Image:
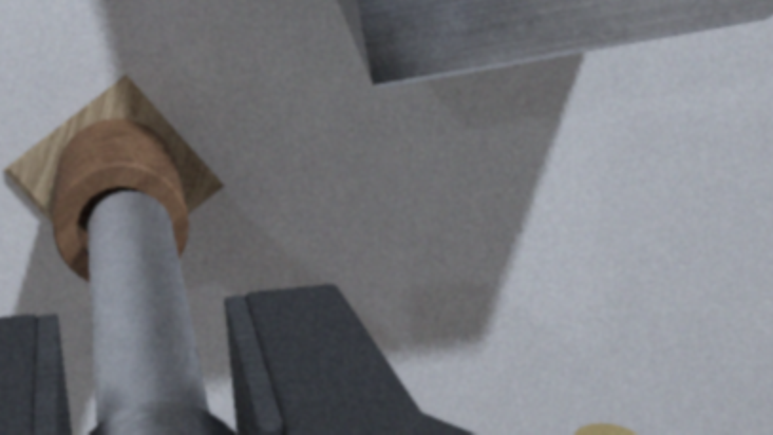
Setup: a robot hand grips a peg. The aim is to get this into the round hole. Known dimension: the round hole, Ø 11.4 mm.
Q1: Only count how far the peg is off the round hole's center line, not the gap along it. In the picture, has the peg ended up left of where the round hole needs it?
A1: No
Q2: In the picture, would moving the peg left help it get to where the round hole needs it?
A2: Yes
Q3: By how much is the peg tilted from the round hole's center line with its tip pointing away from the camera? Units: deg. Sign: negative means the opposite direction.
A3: -1
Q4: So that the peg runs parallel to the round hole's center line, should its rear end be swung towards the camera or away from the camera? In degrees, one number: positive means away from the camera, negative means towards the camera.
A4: -1
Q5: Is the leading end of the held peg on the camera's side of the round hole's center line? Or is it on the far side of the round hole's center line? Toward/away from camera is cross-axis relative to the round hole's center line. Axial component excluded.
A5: Camera's side
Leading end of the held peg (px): (130, 230)
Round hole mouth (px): (120, 228)
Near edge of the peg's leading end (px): (126, 191)
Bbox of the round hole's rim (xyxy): [76, 186, 165, 269]
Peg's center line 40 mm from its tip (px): (153, 421)
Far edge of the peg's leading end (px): (133, 269)
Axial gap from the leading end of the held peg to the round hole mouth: 6.4 mm
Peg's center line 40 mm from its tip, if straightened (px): (146, 418)
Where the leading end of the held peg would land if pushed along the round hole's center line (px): (128, 209)
